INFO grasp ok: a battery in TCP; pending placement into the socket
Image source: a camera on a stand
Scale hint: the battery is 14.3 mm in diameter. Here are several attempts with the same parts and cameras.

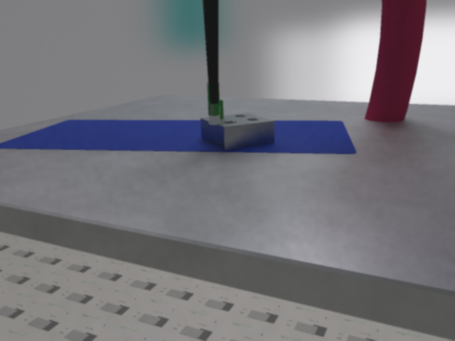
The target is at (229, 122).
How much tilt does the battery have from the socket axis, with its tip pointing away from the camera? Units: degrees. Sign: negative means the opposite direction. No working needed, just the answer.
9
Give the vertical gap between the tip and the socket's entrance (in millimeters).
1.2

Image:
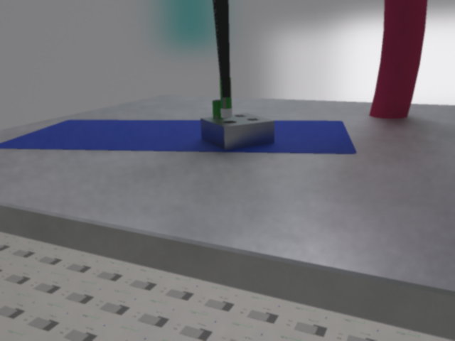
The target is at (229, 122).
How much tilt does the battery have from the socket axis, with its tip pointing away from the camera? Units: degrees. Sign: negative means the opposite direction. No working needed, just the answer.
0
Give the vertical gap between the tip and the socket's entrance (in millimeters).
4.1

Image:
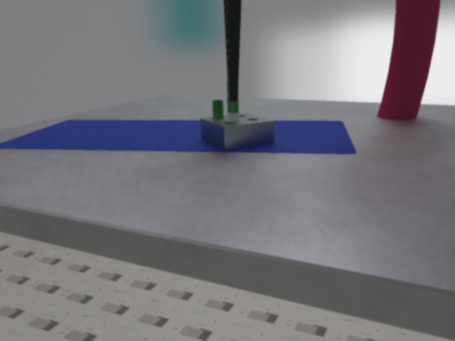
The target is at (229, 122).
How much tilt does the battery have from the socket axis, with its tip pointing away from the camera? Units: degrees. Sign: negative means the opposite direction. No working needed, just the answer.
0
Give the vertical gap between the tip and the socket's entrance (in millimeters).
0.5

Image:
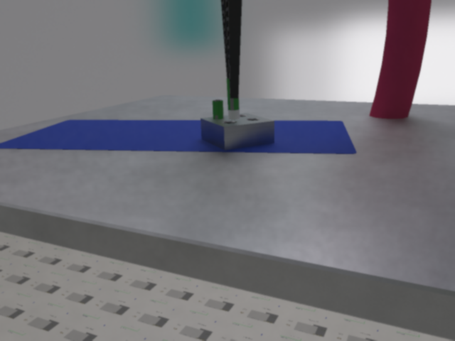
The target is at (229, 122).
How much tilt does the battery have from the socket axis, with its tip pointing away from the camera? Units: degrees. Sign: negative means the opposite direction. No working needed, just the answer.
3
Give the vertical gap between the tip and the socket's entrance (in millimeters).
4.4
